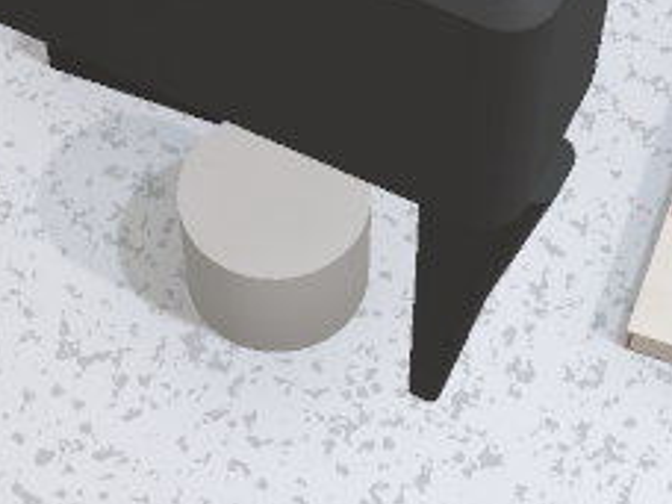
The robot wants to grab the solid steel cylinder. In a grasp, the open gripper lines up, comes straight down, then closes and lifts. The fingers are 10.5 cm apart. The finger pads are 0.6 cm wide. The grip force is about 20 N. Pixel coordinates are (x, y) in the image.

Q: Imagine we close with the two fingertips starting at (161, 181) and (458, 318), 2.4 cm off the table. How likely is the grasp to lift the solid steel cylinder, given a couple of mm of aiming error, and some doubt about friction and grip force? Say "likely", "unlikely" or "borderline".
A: likely
